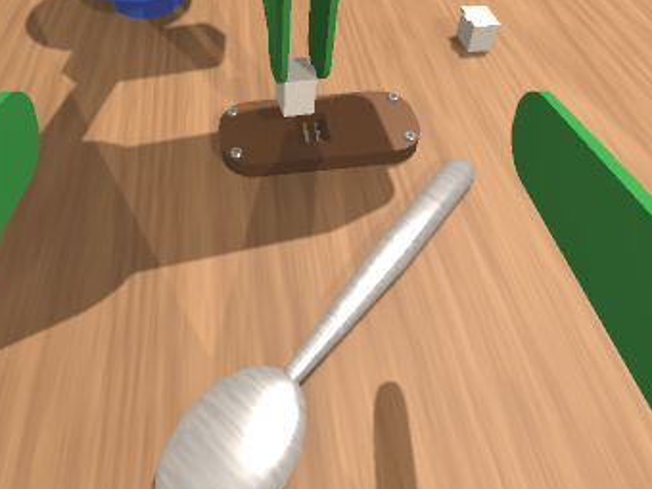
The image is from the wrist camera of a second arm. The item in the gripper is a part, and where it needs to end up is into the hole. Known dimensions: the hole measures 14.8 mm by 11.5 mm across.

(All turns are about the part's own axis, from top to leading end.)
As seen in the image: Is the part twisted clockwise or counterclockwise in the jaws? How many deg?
0 degrees
